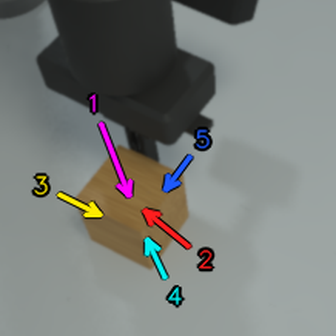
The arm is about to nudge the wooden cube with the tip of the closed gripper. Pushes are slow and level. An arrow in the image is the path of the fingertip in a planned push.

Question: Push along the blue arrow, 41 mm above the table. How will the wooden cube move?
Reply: It slides, and turns clockwise by about 15° (seen from above).
